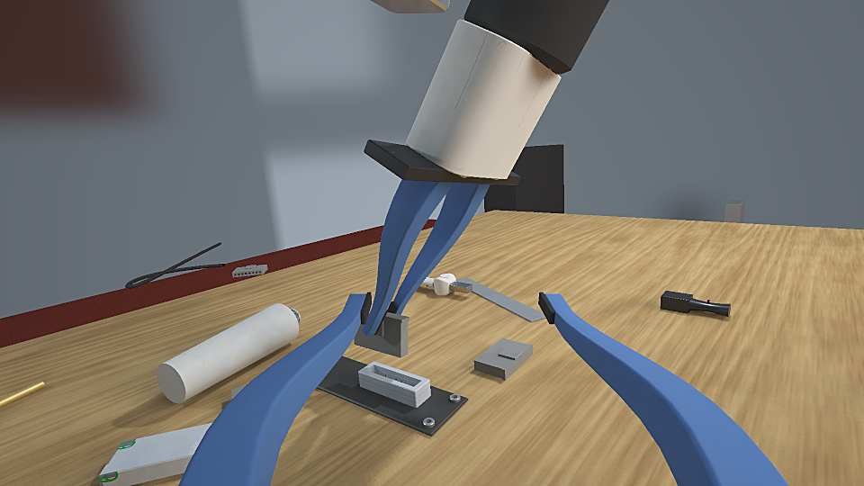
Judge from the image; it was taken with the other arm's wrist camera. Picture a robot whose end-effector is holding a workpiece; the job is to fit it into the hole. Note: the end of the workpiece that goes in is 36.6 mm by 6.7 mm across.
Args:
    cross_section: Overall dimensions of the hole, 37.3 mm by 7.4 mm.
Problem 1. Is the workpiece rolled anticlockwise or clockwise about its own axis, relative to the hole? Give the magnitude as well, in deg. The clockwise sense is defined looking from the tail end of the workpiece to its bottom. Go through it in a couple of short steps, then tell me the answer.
Across its bottom, its midline runs from (358, 343) to (404, 356)
Matched to the hole, that would run from (358, 342) to (403, 356)
So it's rolled about 2° anticlockwise
So: 2 degrees anticlockwise
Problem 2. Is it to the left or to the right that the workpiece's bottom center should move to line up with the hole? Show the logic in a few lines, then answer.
Bottom at (380, 349), hole at (392, 375)
Gap along the axis ≈ 11.9 mm
Pushed straight in, it lands at (382, 367)
Its miss has a component of 9.7 px to the left
Scale that way ≈ 1.69 px/mm
Offset = 9.7 / 1.69 = 5.7 mm
So: right
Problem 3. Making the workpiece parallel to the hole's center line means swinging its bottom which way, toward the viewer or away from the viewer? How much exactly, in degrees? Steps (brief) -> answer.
Bottom at (380, 349)
10 mm back along its center line: (380, 333)
If it were straight, that would be at (378, 334)
The difference has a component of 0.6 px away from the viewer
At about 0.7 px/mm, that's 0.6 / 0.7 = 0.9 mm
Its tail end leans asin(0.9 / 10) = 5° that way, so its bottom points toward the viewer
So: 5 degrees away
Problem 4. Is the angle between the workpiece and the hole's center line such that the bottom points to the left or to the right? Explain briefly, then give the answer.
Bottom at (380, 349)
10 mm back along its center line: (380, 333)
If it were straight, that would be at (378, 334)
The difference has a component of 1.7 px to the right
At about 1.69 px/mm, that's 1.7 / 1.69 = 1.0 mm
Its tail end leans asin(1.0 / 10) = 6° that way, so its bottom points to the left
So: left
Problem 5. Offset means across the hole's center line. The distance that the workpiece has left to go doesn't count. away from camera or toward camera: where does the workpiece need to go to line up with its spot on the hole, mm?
toward camera, 10.8 mm
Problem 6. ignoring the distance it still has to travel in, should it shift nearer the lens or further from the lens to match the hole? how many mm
nearer the lens, 10.8 mm
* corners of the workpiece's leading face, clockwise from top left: (354, 344), (361, 341), (407, 354), (400, 358)
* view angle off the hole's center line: 60 degrees
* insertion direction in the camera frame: [0.07, 0.97, 0.22]
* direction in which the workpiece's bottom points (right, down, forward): [-0.01, 0.99, 0.12]
